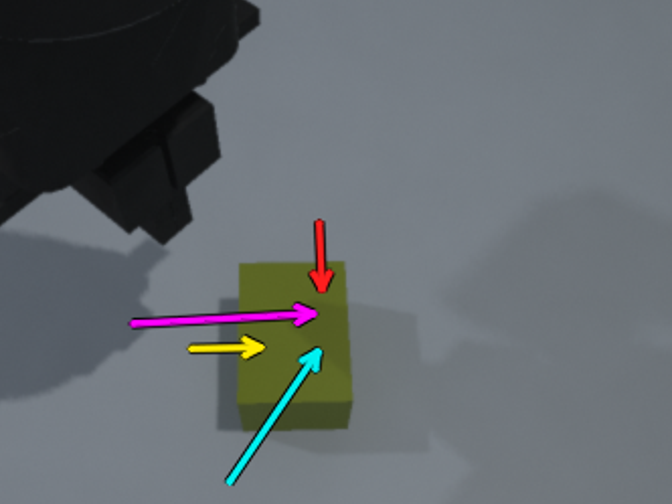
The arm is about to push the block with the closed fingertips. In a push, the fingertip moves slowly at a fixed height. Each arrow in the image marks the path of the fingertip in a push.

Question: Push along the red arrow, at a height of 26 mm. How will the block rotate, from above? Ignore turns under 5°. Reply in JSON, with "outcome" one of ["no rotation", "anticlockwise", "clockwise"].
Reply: {"outcome": "clockwise"}

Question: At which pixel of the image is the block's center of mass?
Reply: (293, 346)

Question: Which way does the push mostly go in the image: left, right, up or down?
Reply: down

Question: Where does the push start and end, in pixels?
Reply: From (319, 222) to (322, 289)
